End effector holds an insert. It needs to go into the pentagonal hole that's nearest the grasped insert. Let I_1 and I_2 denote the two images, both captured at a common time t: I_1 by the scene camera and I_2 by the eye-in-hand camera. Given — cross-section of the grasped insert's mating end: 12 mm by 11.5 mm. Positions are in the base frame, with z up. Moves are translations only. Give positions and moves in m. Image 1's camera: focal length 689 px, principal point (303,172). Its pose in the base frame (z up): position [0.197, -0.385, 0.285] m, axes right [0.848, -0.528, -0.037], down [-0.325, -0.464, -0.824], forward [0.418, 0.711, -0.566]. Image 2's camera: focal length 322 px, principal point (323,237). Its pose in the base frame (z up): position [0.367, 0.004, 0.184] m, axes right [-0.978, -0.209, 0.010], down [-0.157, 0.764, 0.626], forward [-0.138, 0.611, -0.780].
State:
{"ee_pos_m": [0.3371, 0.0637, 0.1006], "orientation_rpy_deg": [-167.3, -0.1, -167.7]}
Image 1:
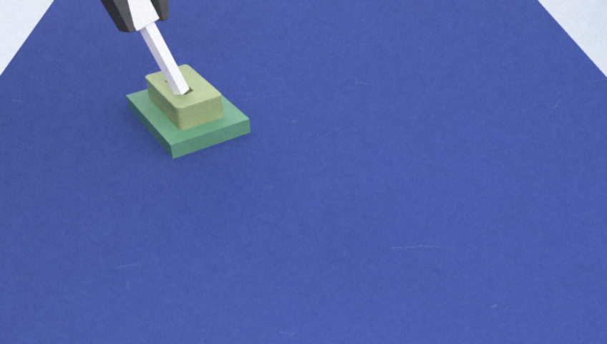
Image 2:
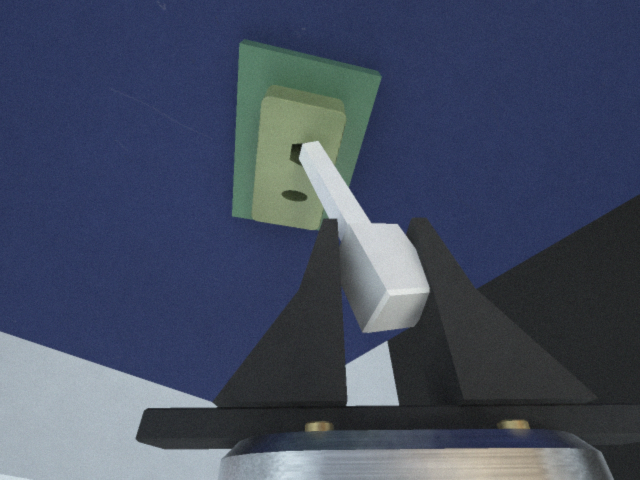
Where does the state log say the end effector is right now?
[0.3371, 0.0637, 0.1006]
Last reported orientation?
[-167.3, -0.1, -167.7]
